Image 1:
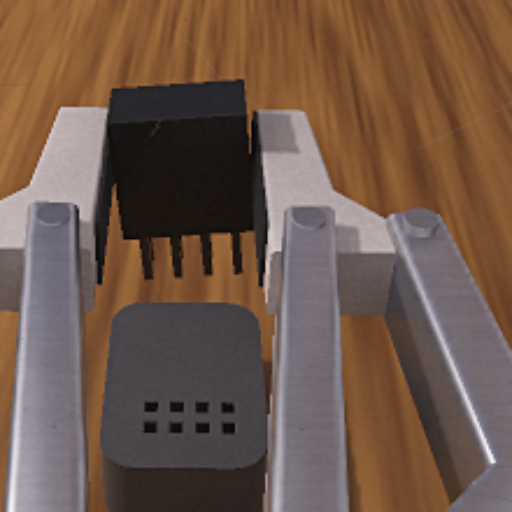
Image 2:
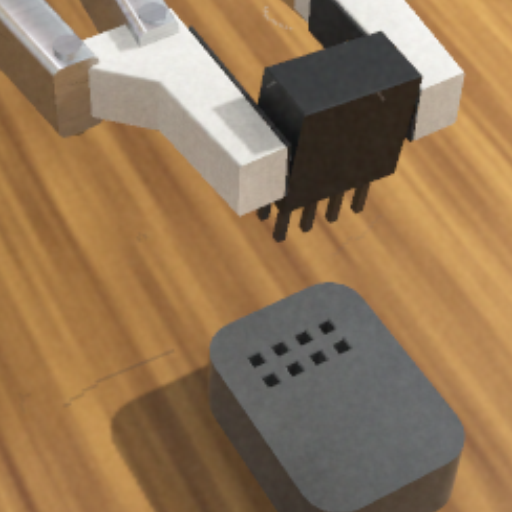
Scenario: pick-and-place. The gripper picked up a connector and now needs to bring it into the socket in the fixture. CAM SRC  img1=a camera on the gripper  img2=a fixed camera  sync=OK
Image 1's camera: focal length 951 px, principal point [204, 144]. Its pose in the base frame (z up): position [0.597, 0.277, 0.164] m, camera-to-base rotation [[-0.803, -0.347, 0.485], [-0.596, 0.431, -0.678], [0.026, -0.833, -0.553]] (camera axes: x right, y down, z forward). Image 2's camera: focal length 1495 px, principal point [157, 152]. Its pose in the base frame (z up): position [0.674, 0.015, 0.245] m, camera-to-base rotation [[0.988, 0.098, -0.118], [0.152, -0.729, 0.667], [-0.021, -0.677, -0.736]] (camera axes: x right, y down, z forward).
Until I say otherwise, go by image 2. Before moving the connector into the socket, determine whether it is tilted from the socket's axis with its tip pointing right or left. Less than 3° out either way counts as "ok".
Left
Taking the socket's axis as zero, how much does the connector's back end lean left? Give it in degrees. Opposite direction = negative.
-6
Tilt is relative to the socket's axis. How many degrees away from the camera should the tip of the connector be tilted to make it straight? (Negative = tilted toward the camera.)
2°
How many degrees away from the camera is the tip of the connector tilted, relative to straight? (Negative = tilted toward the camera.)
-2°
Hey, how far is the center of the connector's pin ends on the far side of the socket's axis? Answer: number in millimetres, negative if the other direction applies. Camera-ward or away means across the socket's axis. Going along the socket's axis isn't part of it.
0
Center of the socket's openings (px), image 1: [190, 416]
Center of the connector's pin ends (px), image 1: [193, 264]
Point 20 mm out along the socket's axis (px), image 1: [191, 343]
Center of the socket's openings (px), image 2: [299, 352]
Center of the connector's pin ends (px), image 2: [309, 212]
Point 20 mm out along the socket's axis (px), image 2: [304, 286]
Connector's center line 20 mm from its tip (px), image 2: [330, 128]
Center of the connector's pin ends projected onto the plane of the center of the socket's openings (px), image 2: [298, 350]
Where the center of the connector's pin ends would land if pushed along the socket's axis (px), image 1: [189, 418]
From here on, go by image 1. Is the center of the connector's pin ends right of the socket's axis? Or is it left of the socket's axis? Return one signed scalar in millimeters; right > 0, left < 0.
0
